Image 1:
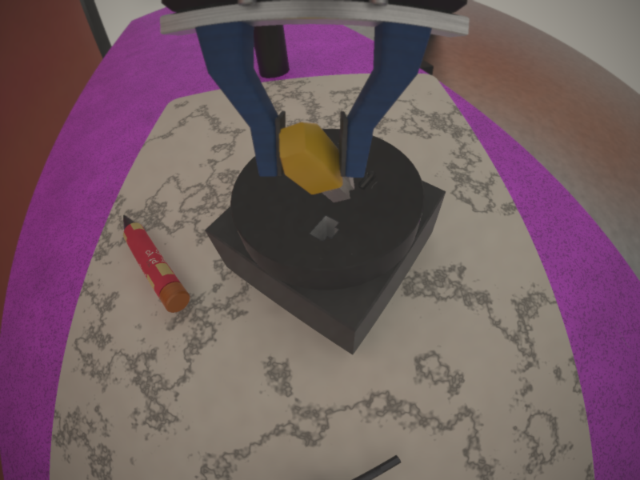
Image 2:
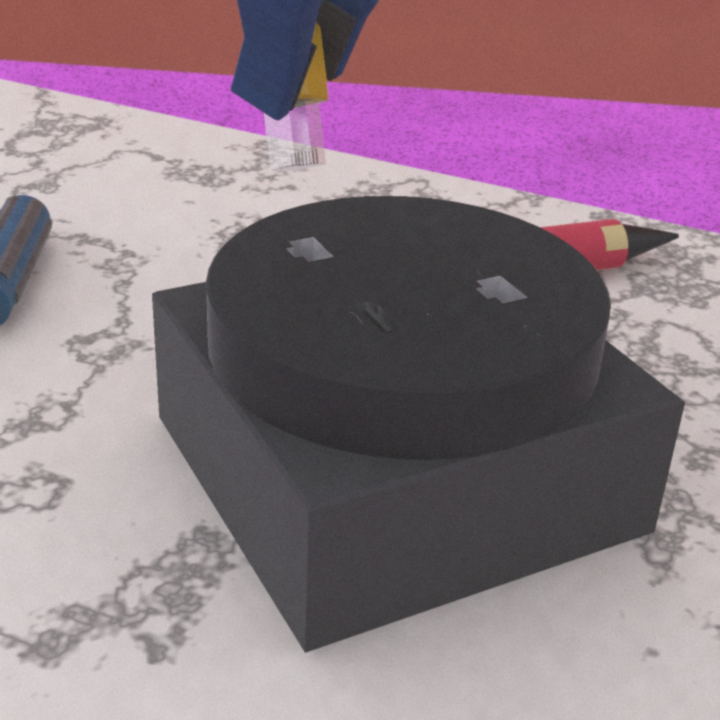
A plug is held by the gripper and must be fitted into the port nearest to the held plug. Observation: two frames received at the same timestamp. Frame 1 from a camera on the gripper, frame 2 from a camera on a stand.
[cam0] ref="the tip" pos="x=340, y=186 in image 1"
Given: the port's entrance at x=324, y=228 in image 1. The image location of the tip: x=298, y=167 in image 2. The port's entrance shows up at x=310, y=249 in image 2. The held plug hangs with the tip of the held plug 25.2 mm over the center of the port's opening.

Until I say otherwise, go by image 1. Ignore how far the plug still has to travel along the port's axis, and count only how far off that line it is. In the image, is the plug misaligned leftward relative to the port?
No

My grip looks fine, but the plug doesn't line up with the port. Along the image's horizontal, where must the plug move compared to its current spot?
To the left of it.

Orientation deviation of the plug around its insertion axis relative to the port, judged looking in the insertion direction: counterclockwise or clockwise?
counterclockwise

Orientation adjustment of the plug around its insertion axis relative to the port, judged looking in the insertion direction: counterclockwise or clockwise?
clockwise

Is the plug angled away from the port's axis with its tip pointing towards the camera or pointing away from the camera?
away

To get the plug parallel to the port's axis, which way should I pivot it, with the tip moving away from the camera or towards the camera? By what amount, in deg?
towards, 21°

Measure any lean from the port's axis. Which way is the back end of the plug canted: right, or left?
It's canted left.

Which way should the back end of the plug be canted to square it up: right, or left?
It should be canted right.
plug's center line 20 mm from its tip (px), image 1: x=318, y=165
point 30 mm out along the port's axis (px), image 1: x=319, y=179
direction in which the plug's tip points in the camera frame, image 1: [0.41, 0.20, 0.89]
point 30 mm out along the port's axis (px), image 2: x=313, y=138
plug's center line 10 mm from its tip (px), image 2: x=293, y=125
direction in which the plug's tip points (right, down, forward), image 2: [0.12, 0.99, 0.08]
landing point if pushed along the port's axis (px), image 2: x=296, y=261
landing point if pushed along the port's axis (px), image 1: x=341, y=226

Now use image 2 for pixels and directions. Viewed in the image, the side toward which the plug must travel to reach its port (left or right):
Right
